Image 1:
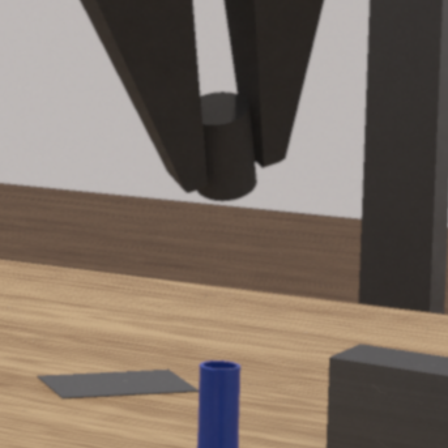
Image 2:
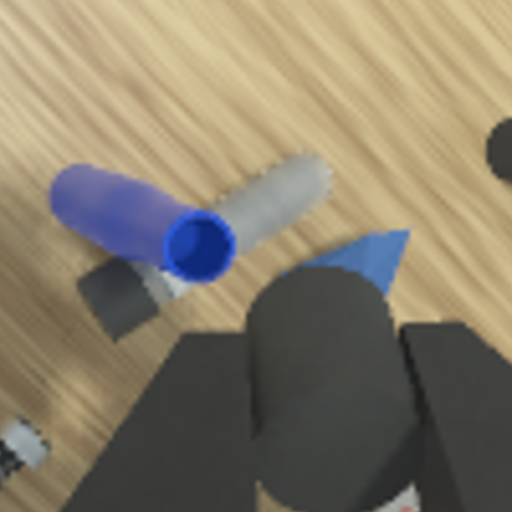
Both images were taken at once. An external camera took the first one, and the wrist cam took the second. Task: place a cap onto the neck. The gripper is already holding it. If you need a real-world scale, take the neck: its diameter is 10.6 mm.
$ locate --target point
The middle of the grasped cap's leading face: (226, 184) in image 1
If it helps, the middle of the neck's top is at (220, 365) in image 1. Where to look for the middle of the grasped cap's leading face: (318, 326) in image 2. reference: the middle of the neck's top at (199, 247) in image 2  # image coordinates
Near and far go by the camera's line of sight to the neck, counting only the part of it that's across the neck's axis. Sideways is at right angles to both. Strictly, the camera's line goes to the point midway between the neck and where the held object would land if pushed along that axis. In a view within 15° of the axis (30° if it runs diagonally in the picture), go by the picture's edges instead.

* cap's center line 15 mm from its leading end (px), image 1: (220, 135)
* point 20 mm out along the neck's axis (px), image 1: (221, 289)
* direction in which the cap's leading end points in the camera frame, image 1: [0.19, 0.83, 0.53]
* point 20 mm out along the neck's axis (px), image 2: (244, 266)
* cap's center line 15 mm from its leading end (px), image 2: (331, 406)
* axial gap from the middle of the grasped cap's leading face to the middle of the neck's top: 47.5 mm
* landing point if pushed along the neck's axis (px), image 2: (194, 269)
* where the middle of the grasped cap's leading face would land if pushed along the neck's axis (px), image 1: (221, 367)
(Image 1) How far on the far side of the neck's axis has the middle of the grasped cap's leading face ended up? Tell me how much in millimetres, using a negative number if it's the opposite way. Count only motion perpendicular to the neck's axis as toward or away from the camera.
-3.1
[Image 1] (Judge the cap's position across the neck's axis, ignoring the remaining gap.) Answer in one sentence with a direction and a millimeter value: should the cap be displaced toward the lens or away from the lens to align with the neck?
It should be displaced 3.1 mm away from the lens.
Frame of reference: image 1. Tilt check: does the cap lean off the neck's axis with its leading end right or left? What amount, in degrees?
6.5° right
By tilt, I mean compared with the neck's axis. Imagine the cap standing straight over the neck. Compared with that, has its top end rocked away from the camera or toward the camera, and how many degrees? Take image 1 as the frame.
Toward the camera, 25.3 degrees.
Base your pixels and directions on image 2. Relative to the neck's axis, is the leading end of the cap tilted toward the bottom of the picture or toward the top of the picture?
up
